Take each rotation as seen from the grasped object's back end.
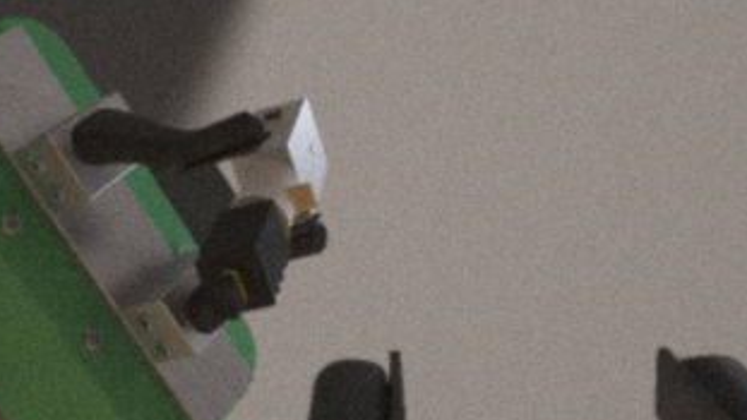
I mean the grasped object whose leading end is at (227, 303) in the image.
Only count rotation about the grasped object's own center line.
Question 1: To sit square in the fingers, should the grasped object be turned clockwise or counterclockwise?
Clockwise
